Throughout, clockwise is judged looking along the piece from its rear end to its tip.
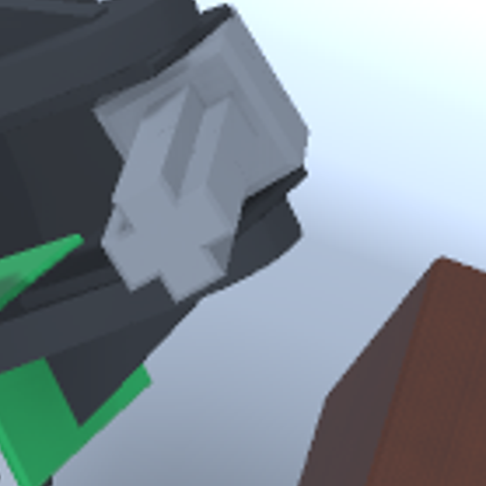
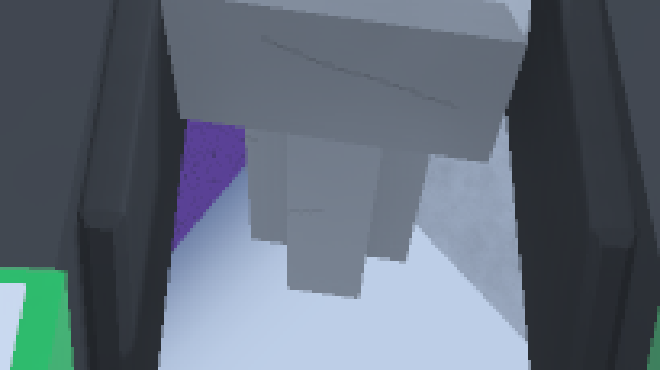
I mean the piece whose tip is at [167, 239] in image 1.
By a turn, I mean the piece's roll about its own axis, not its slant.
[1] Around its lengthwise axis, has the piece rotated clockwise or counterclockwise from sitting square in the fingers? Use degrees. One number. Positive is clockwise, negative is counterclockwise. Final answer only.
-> 6

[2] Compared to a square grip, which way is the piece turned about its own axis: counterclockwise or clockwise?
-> clockwise
